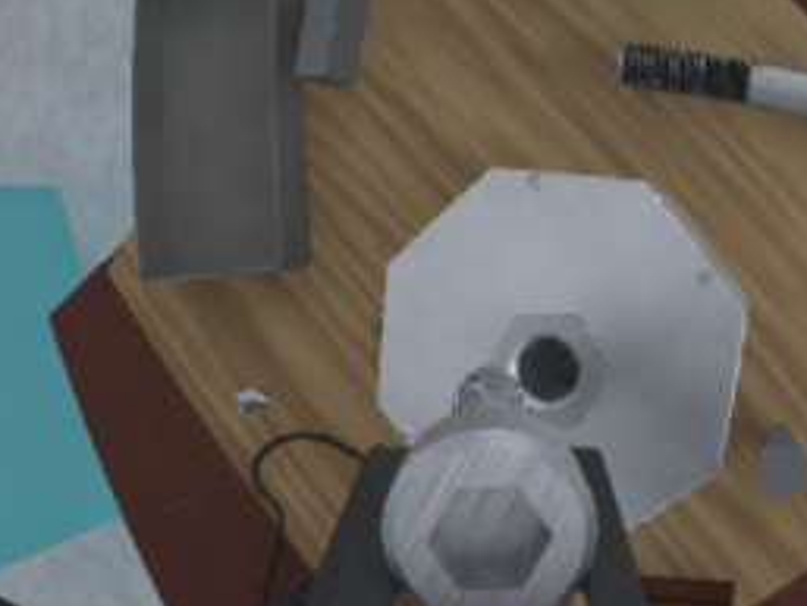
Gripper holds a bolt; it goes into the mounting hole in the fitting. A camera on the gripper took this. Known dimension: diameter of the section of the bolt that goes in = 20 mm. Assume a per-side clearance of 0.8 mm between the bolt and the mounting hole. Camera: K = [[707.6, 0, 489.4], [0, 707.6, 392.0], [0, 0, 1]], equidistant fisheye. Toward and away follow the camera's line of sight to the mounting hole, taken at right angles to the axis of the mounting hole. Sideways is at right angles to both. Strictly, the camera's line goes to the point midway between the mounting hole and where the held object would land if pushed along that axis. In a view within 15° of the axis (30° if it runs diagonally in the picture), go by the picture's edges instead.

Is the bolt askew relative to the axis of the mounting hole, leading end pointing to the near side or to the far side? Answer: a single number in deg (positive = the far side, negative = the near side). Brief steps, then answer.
Leading end at [489, 399]
50 mm back along its center line: [489, 442]
If it were straight, that would be at [406, 442]
The difference has a component of 66.6 px to the near side
At about 3.98 px/mm, that's 66.6 / 3.98 = 16.7 mm
Its rear end leans asin(16.7 / 50) = 20° that way, so its leading end points to the far side
Answer: 20
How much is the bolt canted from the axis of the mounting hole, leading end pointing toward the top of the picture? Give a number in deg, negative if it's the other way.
9
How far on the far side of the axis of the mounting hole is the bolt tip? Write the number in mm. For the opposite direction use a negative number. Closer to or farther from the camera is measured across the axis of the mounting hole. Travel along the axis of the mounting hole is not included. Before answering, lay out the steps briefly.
Leading end at [489, 399], mounting hole at [545, 371]
Gap along the axis ≈ 31.3 mm
Pushed straight in, it lands at [525, 381]
Its miss has a component of 22.4 px to the far side
Scale that way ≈ 2.89 px/mm
Offset = 22.4 / 2.89 = 7.8 mm
Answer: 7.8
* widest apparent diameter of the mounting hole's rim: 67 px
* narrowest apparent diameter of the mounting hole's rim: 62 px
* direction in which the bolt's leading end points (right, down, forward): [0.00, -0.17, 0.98]
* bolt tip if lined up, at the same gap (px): [512, 388]
